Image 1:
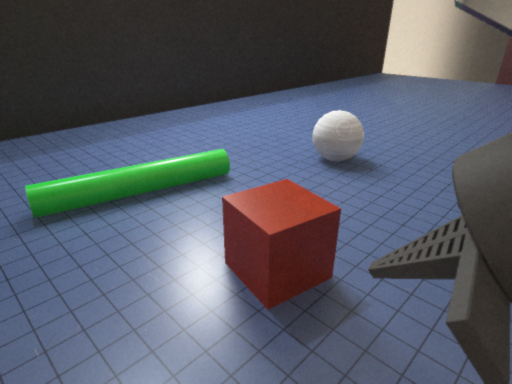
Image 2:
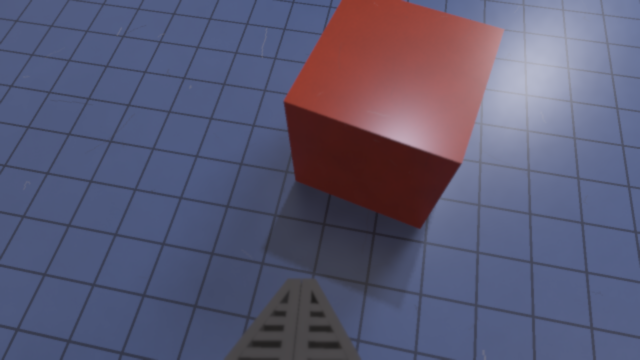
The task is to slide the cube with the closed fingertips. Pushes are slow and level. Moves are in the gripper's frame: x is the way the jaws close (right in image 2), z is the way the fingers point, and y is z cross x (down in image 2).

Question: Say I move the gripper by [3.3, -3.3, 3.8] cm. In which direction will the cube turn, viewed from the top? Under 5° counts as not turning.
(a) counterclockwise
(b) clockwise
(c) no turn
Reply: a

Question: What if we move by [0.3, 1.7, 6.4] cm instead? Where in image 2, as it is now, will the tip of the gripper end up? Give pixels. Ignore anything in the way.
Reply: [319, 225]

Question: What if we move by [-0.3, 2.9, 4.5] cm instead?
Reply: [303, 275]

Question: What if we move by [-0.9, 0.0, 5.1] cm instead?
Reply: [285, 203]

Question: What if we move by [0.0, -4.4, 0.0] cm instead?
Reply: [298, 128]

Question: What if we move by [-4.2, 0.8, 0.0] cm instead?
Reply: [150, 309]

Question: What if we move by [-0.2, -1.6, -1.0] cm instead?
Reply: [290, 256]

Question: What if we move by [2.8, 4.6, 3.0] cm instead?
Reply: [381, 338]
